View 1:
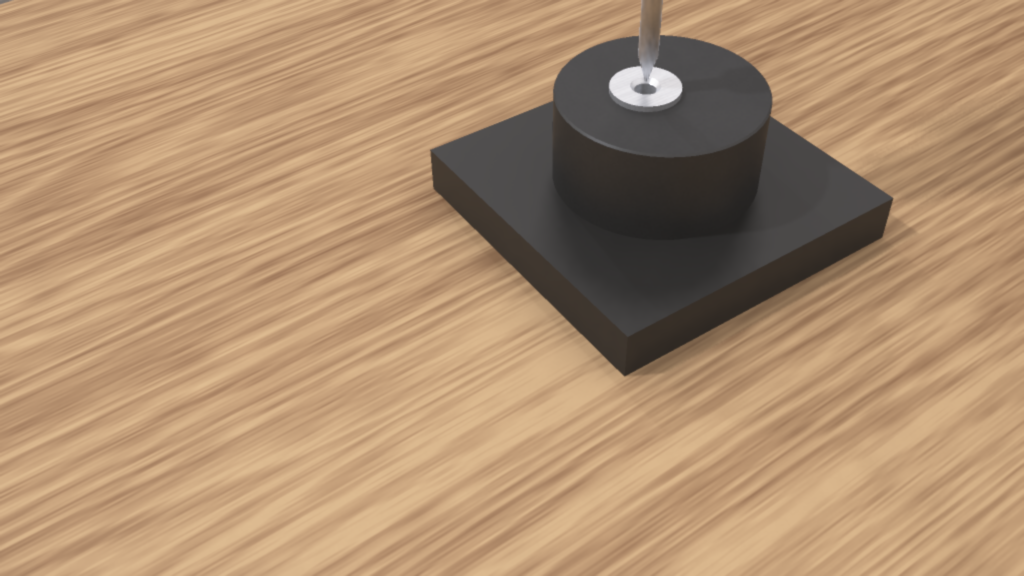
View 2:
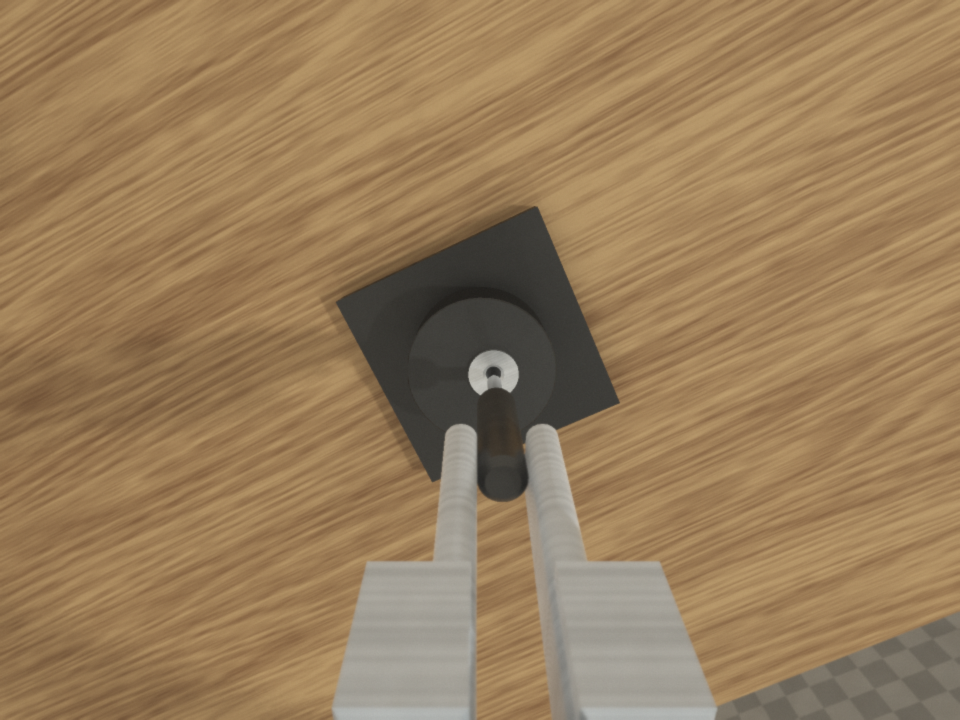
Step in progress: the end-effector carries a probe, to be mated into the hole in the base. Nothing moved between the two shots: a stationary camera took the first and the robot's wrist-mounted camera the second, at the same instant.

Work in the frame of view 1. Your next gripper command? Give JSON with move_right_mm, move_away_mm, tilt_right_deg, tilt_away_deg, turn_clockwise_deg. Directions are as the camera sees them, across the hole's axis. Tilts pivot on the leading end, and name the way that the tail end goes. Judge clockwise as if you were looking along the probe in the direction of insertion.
{"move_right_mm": 0.0, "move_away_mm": 0.0, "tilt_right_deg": 0, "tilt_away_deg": 0, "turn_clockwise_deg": 0}
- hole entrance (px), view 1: (645, 85)
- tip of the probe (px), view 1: (646, 80)
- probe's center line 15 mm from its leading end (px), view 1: (649, 33)
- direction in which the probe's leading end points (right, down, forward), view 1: [0.01, 0.73, 0.69]
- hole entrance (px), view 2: (493, 374)
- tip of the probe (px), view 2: (493, 376)
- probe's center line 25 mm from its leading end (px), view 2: (495, 396)
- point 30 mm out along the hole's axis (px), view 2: (495, 399)
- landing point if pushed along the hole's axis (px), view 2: (493, 374)
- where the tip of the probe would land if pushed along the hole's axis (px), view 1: (645, 85)
